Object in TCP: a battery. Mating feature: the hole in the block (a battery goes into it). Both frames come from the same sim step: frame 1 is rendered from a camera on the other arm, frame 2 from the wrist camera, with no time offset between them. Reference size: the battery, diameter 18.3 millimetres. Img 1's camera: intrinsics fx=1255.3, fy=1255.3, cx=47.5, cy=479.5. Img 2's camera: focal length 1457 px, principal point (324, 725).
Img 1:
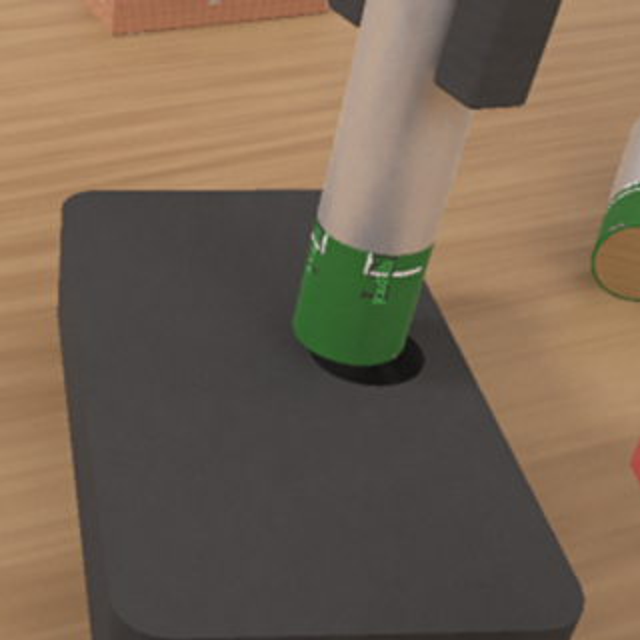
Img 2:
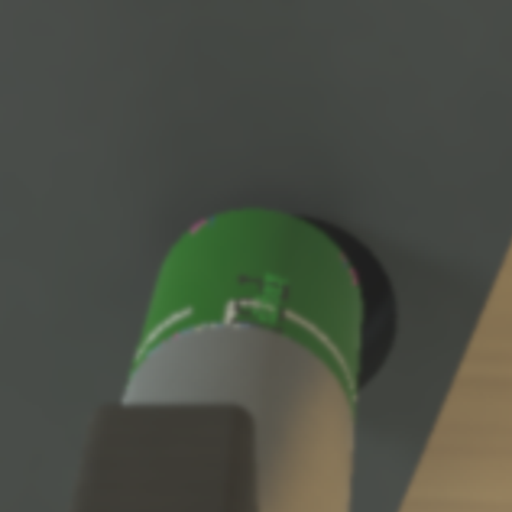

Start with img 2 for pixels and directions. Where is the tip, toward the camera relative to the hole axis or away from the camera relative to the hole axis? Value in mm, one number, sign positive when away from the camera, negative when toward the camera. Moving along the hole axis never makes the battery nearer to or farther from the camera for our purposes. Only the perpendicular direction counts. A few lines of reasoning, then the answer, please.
Img 2: tip at (259, 306), hole at (293, 316)
Img 1: tip at (347, 334), hole at (366, 351)
Let g be the gap along the axis, d the offset away from img 2's camera, and s the offset to the right in img 2
s ≈ -3.2 mm
In img 2 it looks -0.2 mm out along the axis: 0.46 g + 0.89 d + 0.02 s = -0.2
In img 1 it looks 2.2 mm out along the axis: 0.83 g - 0.5 d + 0.24 s = 2.2
Solving: g = 2.7 mm, d = -1.5 mm
Answer: -1.5
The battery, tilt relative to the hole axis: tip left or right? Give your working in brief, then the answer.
Tip at (259, 306)
10 mm back along its center line: (249, 362)
If it were straight, that would be at (245, 361)
The difference has a component of 3.8 px right
At about 11.94 px/mm, that's 3.8 / 11.94 = 0.3 mm
Its tail end leans asin(0.3 / 10) = 2° that way, so its tip points left
Answer: left
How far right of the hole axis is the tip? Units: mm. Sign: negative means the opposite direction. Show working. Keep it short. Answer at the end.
Tip at (259, 306), hole at (293, 316)
Gap along the axis ≈ 2.7 mm
Pushed straight in, it lands at (262, 293)
Its miss has a component of 35.2 px left
Scale that way ≈ 11.04 px/mm
Offset = 35.2 / 11.04 = 3.2 mm
Answer: -3.2
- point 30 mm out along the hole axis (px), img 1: (405, 188)
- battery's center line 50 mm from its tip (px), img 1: (426, 37)
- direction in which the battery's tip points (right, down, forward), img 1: [-0.06, 0.75, 0.66]
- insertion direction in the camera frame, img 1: [-0.03, 0.75, 0.66]
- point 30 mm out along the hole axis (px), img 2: (256, 499)
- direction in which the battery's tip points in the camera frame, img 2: [0.05, -0.68, 0.73]
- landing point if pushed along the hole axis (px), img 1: (344, 347)
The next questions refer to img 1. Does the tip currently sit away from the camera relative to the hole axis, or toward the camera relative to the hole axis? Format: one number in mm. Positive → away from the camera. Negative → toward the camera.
0.0
